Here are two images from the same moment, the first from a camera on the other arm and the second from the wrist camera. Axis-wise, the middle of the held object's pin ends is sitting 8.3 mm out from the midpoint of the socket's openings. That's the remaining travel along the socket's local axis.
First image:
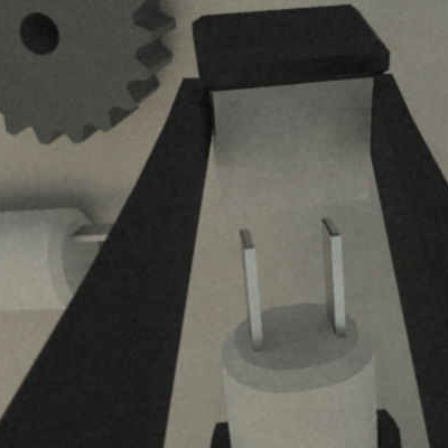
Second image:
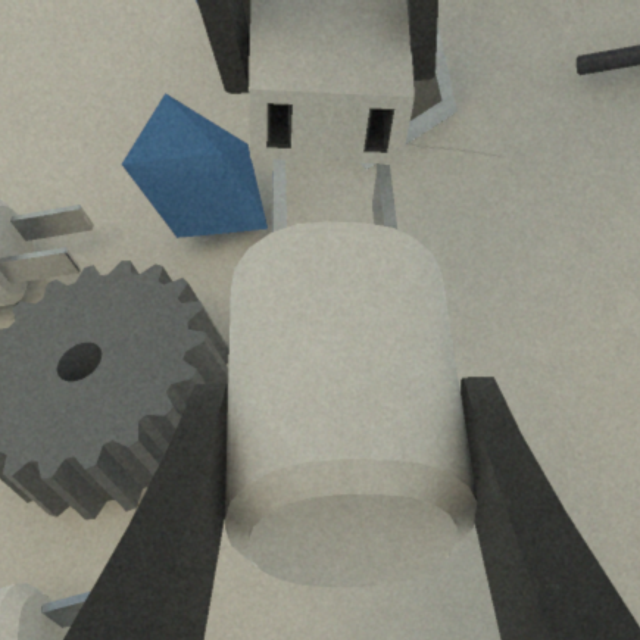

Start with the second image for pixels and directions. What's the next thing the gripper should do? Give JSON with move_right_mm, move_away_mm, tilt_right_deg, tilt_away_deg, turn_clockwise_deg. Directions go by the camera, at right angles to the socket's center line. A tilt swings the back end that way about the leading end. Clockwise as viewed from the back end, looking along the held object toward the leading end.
{"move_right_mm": 0.1, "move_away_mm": 0.0, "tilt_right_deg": -2, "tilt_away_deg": 11, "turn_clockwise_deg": -1}
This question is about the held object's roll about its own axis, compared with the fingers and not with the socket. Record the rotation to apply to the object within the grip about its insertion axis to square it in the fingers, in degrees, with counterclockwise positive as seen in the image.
+6°
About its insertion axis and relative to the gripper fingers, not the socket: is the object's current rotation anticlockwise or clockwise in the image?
clockwise
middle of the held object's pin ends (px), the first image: (289, 230)
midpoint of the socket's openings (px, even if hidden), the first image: (288, 183)
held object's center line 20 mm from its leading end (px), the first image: (297, 347)
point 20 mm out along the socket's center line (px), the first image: (290, 291)
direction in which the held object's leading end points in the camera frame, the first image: [-0.06, -0.96, -0.28]
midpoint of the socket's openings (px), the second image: (329, 128)
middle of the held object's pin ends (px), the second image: (329, 180)
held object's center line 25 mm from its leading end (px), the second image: (339, 330)
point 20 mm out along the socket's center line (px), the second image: (332, 259)
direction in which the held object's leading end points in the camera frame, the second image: [-0.07, -0.81, 0.58]
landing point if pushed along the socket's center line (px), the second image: (328, 128)
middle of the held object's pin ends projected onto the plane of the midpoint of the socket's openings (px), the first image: (288, 183)
